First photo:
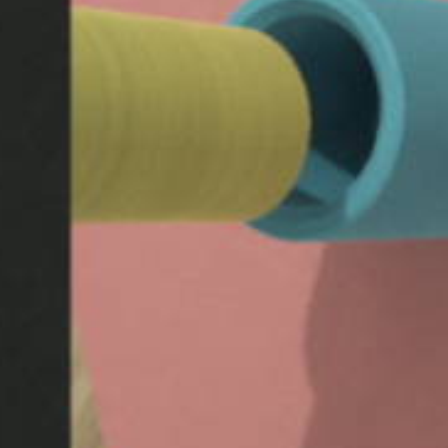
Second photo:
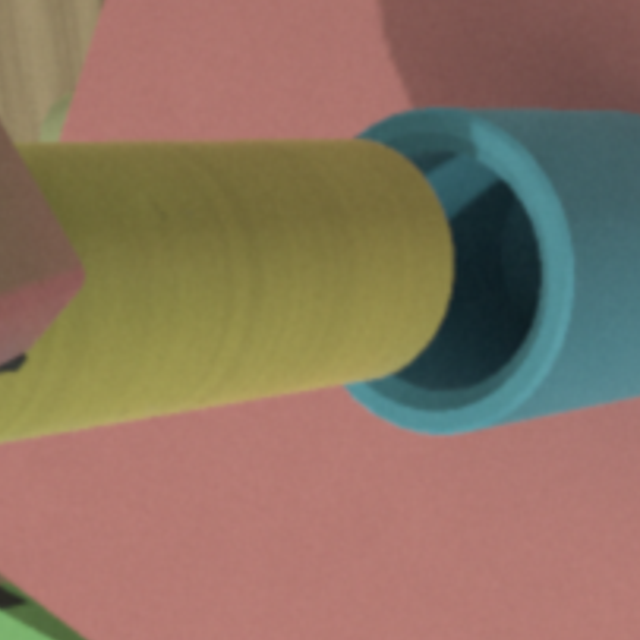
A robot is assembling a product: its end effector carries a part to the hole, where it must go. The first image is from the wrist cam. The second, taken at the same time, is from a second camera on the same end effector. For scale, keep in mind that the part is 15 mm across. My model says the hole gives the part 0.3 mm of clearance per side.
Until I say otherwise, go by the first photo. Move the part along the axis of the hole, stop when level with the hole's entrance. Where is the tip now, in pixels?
[291, 127]
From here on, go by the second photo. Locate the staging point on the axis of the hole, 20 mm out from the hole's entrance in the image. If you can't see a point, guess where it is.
[234, 290]
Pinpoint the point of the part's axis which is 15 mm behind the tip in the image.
[196, 273]
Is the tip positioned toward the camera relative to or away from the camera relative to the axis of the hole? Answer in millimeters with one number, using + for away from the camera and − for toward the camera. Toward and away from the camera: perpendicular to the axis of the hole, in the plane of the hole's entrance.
0.8
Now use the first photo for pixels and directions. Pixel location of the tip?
[232, 125]
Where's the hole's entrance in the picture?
[292, 109]
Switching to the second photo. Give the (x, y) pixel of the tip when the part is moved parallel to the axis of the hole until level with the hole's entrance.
[415, 254]
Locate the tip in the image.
[350, 259]
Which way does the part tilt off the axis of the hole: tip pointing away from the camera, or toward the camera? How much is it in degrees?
0 degrees
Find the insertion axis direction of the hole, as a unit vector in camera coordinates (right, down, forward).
[0.56, -0.04, 0.83]
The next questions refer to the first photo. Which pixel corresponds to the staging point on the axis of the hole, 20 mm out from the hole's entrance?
[118, 99]
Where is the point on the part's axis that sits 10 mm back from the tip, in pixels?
[143, 119]
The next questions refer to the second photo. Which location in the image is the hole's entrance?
[427, 271]
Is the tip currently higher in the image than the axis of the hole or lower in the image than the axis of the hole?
Higher
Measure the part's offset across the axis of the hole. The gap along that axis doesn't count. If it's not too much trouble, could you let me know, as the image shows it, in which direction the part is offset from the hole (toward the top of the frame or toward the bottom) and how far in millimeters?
Toward the top of the frame, 1.2 mm
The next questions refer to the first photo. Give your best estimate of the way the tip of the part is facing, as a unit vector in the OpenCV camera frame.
[0.66, 0.09, 0.75]
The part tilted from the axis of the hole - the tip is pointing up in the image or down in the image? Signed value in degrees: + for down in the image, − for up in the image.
0
